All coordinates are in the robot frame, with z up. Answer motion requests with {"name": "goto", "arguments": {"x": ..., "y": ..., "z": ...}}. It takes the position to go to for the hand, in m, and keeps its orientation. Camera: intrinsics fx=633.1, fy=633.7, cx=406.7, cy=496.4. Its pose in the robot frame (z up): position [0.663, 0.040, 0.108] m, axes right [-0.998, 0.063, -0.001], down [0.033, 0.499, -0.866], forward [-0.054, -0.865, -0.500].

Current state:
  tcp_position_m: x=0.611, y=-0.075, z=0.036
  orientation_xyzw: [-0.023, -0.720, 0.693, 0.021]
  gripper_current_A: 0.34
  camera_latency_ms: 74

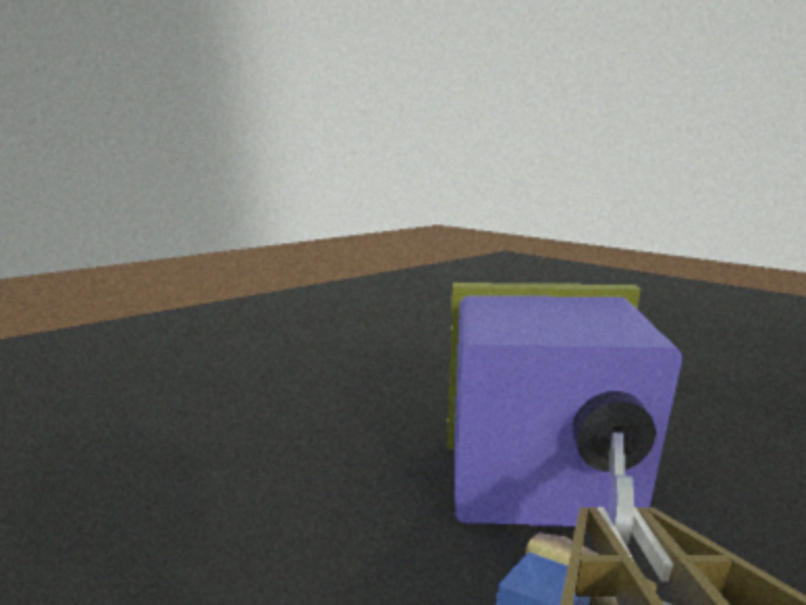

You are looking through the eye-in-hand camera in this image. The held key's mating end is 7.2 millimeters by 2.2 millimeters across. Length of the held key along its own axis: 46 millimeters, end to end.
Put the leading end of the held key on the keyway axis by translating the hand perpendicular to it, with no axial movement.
{"name": "goto", "arguments": {"x": 0.610, "y": -0.075, "z": 0.035}}

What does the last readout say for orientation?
[-0.023, -0.720, 0.693, 0.021]

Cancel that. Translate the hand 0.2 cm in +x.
{"name": "goto", "arguments": {"x": 0.613, "y": -0.075, "z": 0.036}}
